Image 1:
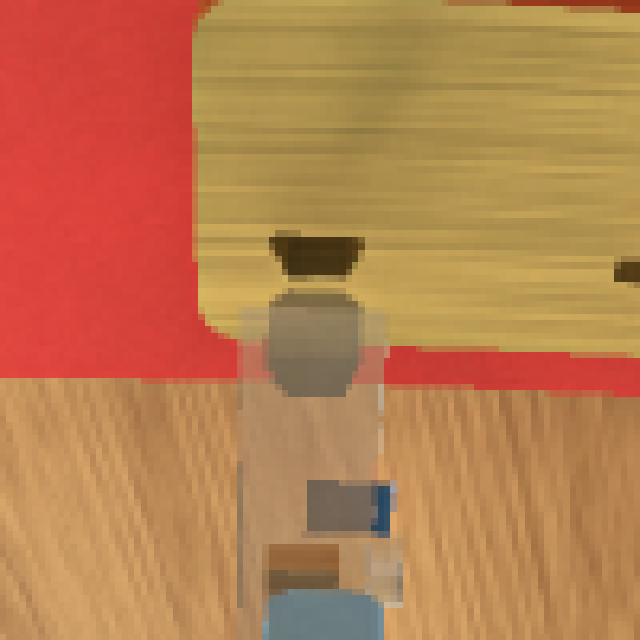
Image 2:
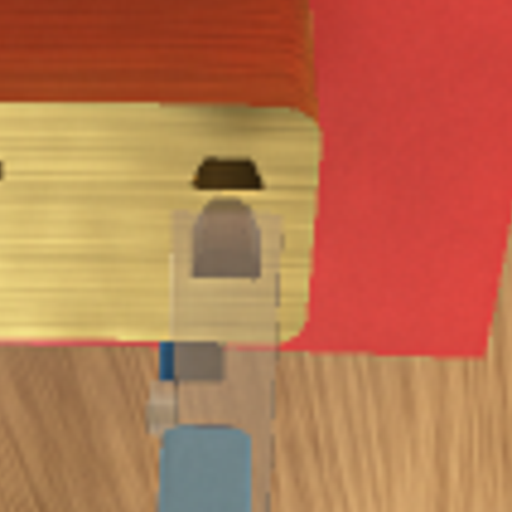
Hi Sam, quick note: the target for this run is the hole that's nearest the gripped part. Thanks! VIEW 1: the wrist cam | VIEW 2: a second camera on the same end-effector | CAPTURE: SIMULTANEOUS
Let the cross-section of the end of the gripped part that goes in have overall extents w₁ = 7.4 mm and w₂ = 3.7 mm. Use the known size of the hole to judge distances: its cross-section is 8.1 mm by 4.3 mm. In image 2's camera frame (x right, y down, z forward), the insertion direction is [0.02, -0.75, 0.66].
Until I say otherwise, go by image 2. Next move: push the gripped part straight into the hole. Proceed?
Yes. It's lined up and straight, so slide it straight in.
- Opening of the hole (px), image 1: (316, 258)
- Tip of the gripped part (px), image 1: (316, 301)
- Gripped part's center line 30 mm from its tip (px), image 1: (304, 545)
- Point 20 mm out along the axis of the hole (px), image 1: (309, 402)
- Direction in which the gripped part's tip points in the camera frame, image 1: [0.03, -0.75, 0.66]
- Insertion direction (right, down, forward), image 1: [0.02, -0.75, 0.66]
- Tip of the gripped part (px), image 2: (226, 205)
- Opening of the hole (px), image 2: (228, 174)
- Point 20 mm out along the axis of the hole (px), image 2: (226, 284)
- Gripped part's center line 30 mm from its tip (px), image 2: (224, 392)
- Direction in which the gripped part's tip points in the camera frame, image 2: [0.02, -0.75, 0.66]
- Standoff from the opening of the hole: 6.3 mm
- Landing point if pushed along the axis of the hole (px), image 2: (226, 173)
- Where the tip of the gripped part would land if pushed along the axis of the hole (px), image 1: (318, 259)
